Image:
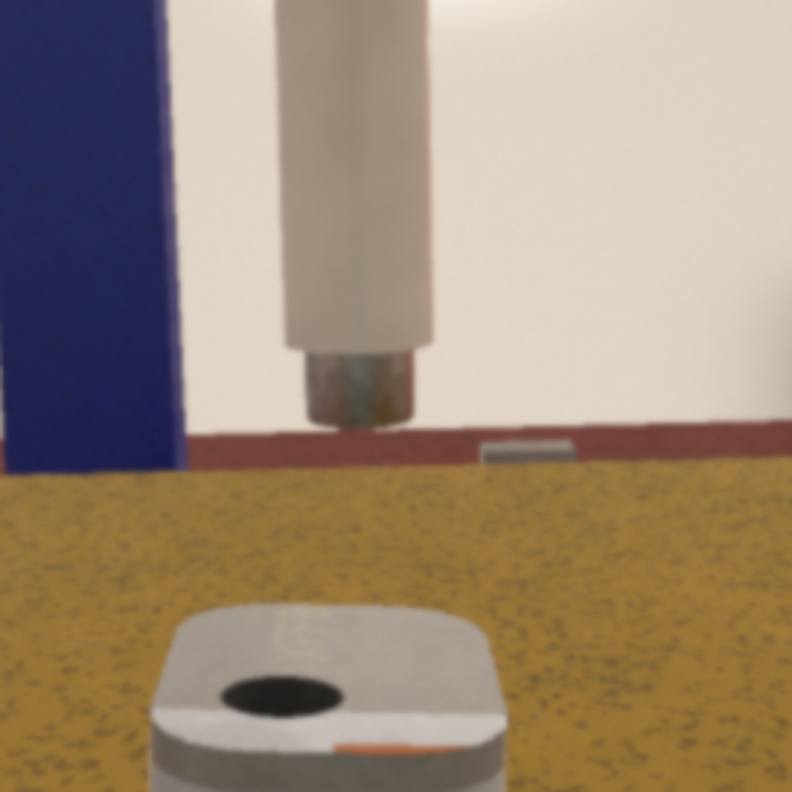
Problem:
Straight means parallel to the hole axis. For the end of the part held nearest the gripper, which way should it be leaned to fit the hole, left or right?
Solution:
right
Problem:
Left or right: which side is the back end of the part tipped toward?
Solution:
Left
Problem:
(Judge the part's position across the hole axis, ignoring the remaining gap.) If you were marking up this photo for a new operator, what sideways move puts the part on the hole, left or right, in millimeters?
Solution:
Left, 4.7 mm
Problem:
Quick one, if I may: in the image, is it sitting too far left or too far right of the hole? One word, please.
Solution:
right
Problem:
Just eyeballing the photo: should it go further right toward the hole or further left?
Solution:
It should go further left.
